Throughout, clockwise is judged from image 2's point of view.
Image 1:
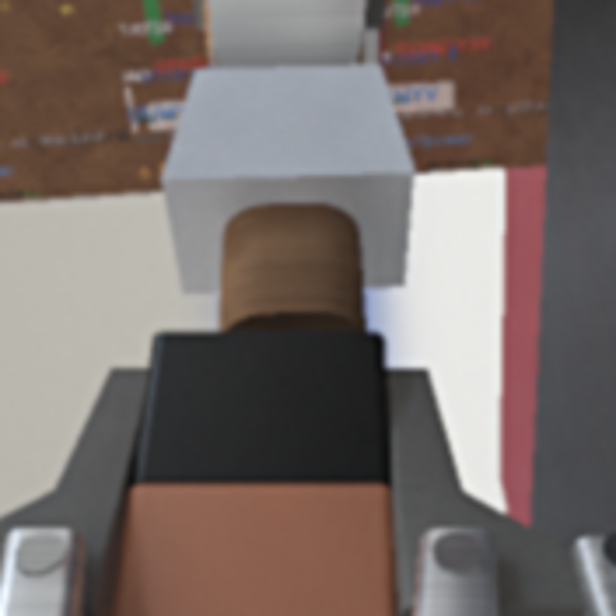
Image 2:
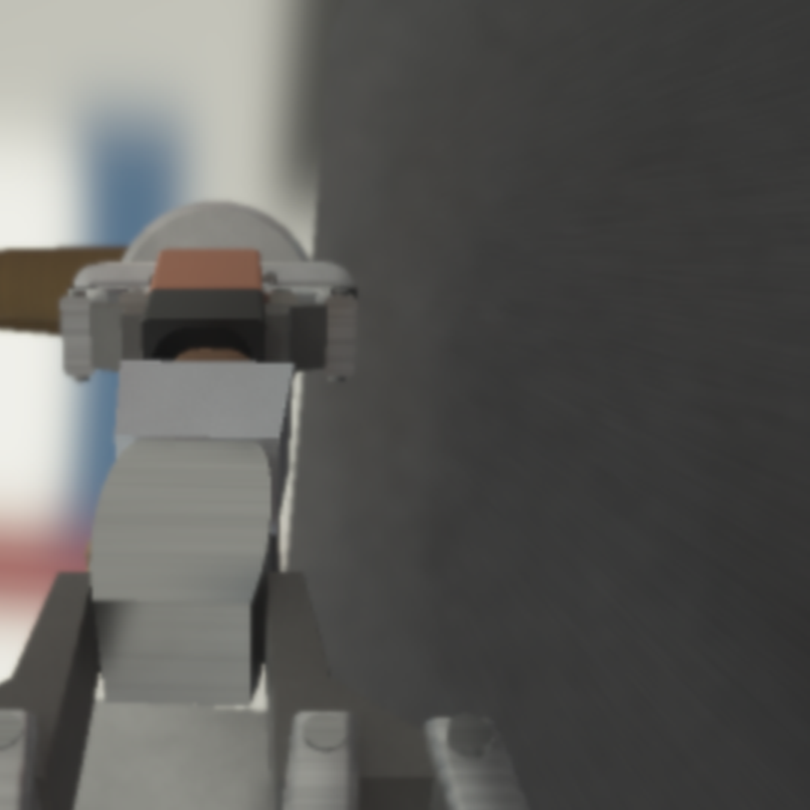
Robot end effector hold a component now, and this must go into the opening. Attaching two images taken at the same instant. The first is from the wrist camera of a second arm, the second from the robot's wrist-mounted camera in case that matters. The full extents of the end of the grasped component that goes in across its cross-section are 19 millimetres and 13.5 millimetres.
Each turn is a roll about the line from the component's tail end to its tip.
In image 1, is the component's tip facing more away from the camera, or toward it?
Toward
